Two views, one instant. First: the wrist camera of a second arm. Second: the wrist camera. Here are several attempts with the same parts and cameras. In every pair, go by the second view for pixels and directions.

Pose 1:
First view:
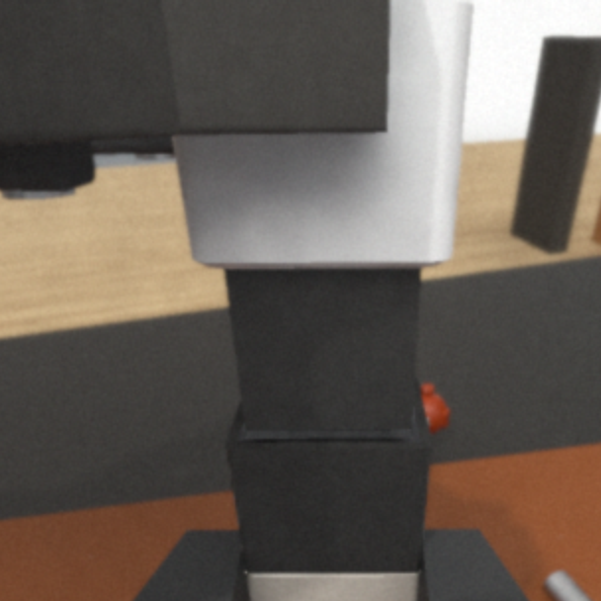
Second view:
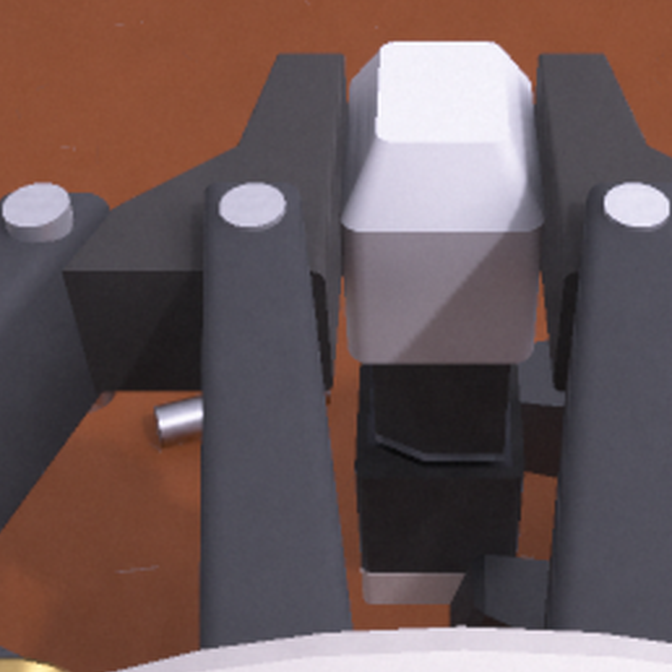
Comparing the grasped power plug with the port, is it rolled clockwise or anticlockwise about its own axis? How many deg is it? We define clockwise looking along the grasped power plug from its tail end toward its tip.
0 deg
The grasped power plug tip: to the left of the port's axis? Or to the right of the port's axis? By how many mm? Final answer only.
0.0 mm
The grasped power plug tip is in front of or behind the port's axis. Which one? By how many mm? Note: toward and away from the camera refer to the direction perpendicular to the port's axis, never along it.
0.0 mm
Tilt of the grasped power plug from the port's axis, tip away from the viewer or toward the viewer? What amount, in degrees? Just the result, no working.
0 deg
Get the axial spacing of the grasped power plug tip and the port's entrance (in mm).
0.8 mm

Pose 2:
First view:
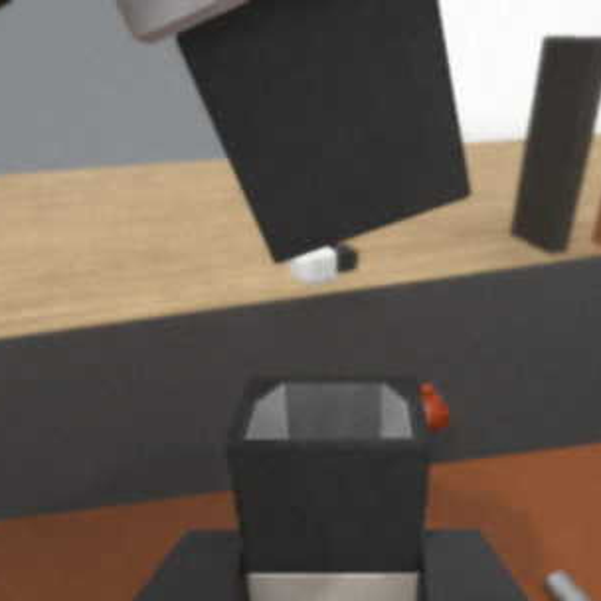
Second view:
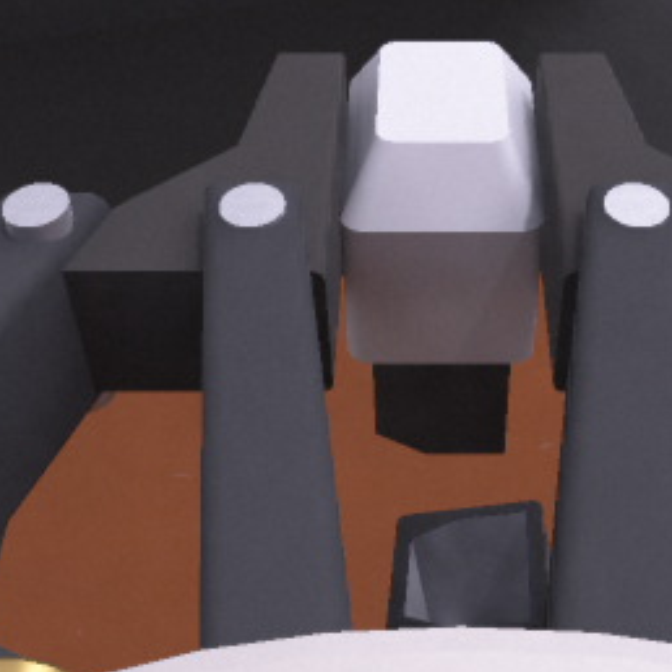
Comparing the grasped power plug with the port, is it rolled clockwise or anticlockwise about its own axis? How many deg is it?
Anticlockwise, 1 deg
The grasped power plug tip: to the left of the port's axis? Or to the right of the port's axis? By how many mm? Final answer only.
Right, 0.7 mm
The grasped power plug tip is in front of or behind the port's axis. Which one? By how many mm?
Behind, 3.6 mm
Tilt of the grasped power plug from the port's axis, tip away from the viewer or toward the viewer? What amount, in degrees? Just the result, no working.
Away, 19 deg
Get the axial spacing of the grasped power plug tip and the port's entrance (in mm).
20.5 mm

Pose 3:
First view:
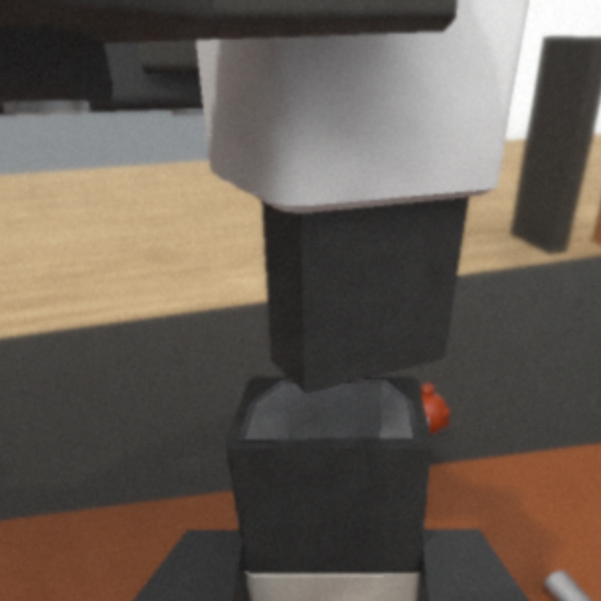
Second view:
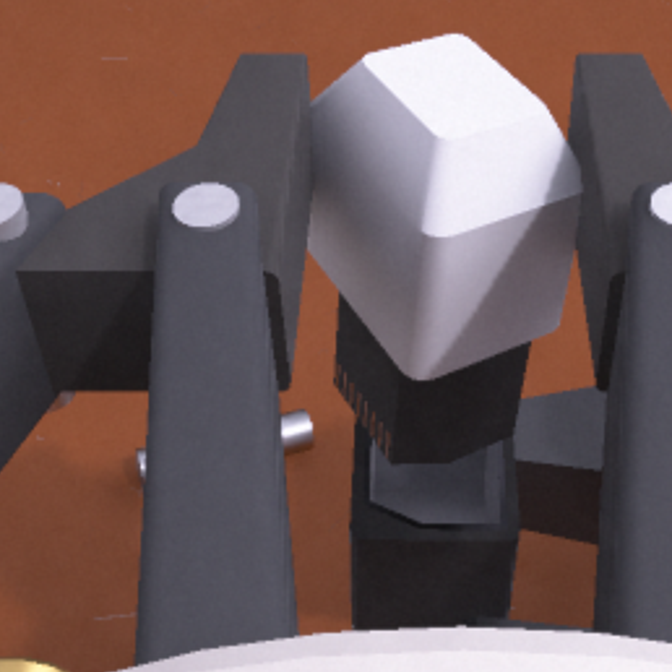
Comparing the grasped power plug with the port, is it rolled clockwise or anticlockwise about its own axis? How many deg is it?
Anticlockwise, 31 deg
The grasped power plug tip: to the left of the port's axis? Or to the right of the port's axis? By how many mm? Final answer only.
Left, 2.1 mm
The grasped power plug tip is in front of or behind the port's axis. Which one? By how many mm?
Behind, 1.7 mm
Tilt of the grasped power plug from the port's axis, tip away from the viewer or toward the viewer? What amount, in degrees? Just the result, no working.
Toward, 3 deg
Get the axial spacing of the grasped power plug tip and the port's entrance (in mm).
5.9 mm

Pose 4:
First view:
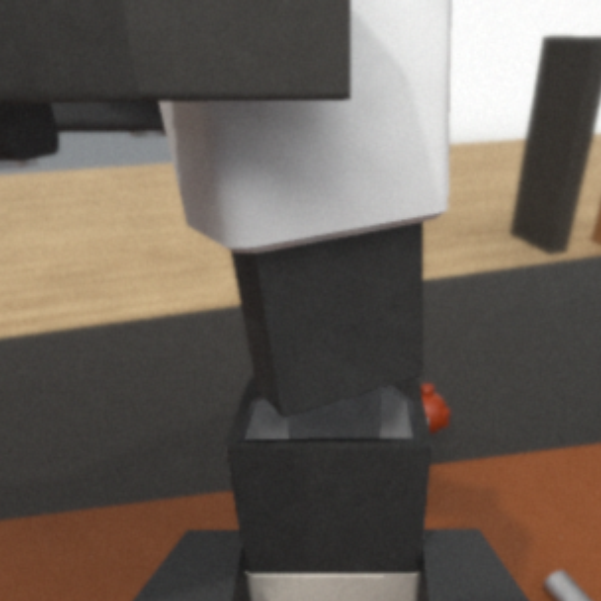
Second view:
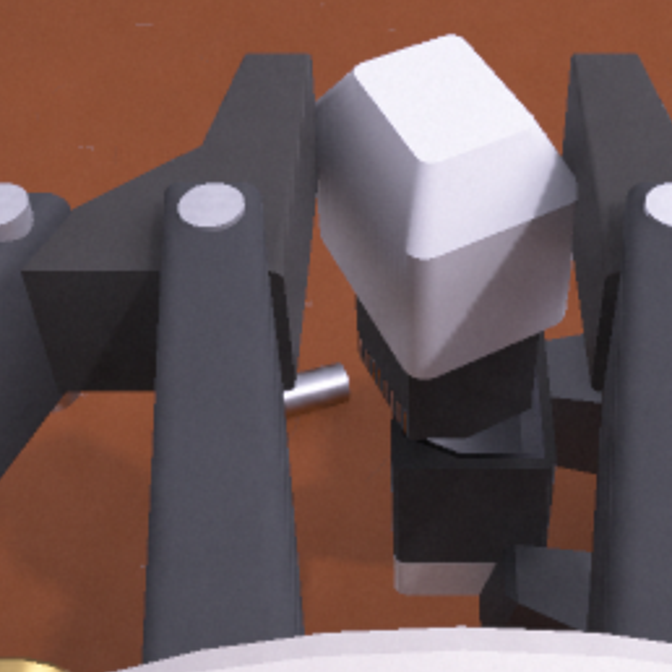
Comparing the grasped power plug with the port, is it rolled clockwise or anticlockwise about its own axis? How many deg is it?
Anticlockwise, 28 deg
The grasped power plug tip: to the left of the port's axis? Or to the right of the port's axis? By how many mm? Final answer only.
Left, 3.6 mm
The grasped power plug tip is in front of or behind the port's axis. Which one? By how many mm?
In front, 0.3 mm
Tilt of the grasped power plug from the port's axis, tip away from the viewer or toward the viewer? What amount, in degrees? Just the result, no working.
Away, 4 deg
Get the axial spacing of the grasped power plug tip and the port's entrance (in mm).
2.3 mm

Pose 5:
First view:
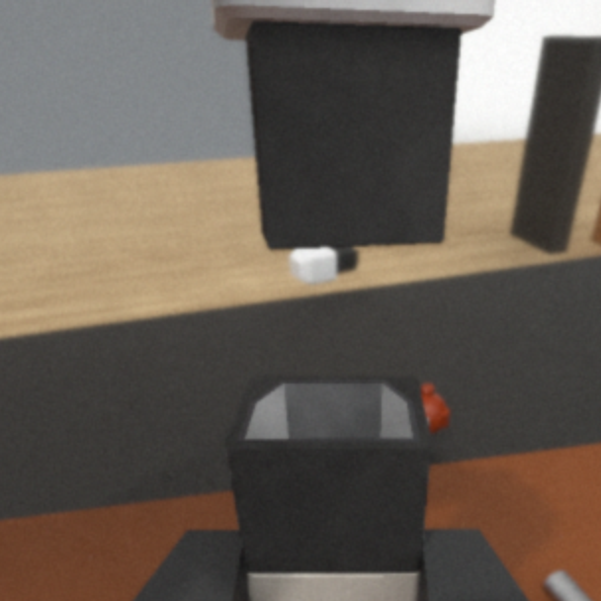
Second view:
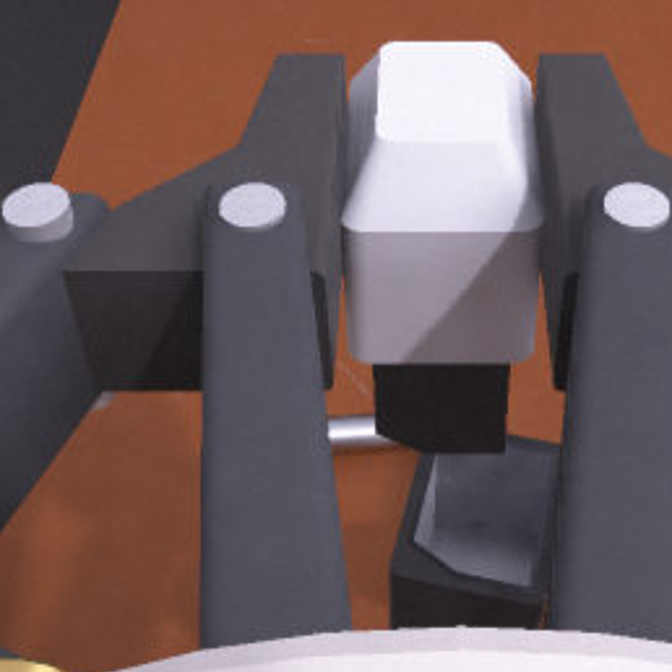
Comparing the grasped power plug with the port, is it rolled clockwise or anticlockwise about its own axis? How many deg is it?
Anticlockwise, 13 deg
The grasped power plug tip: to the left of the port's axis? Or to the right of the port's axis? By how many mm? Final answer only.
Left, 5.6 mm
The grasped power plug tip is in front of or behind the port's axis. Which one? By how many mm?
Behind, 2.5 mm
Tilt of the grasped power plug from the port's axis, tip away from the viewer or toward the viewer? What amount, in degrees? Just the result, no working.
Toward, 1 deg
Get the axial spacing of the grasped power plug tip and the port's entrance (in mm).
16.8 mm
